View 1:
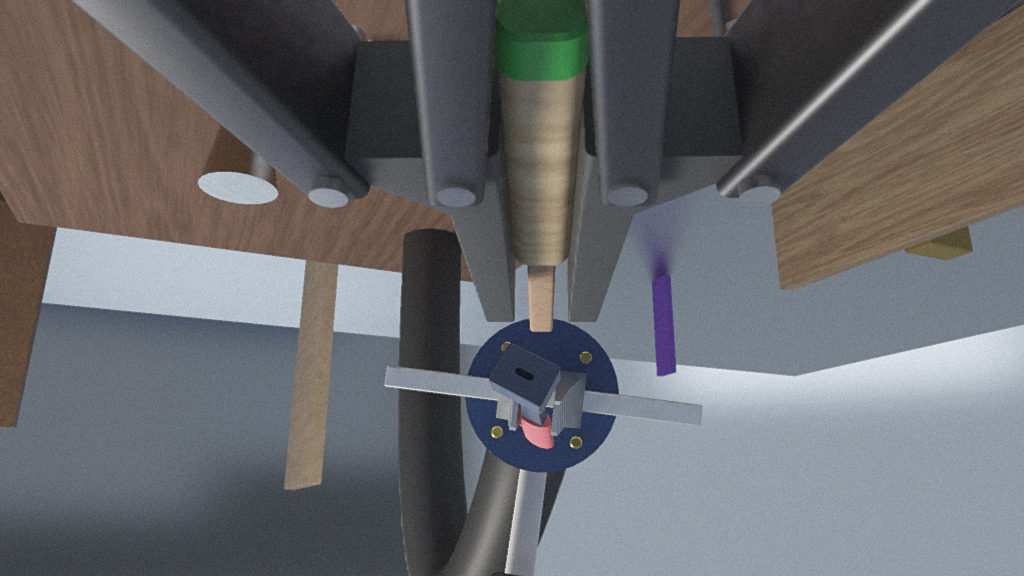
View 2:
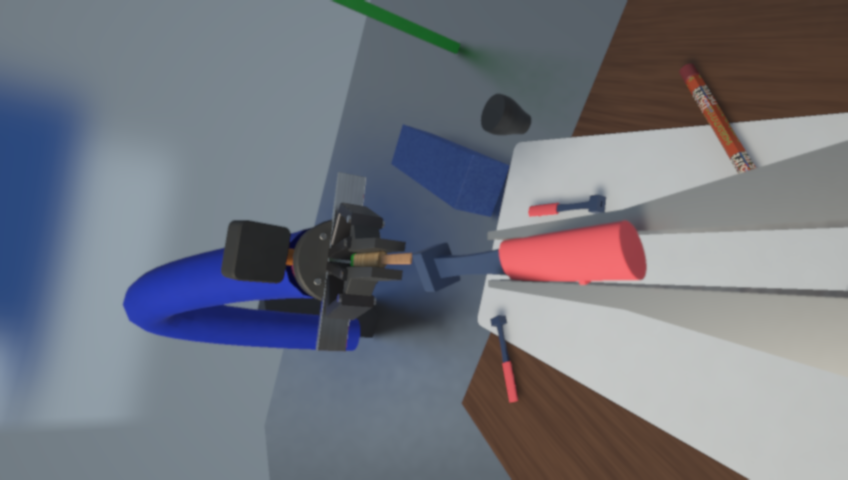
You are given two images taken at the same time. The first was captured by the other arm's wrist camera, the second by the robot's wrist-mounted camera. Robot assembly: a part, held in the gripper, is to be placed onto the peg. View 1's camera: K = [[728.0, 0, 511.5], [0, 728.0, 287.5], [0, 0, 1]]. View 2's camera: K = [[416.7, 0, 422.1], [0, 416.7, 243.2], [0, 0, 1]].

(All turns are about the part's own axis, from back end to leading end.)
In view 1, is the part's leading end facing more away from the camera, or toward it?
Toward
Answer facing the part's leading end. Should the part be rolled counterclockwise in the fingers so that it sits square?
Yes
